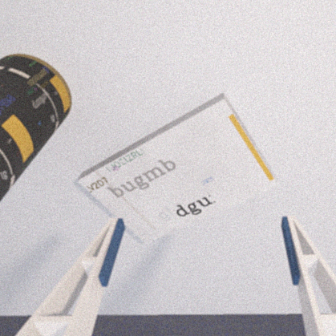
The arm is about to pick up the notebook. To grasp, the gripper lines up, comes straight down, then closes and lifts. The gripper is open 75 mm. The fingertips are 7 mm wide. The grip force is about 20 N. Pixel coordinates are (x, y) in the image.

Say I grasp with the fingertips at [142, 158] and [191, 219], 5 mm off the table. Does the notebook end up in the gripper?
No.
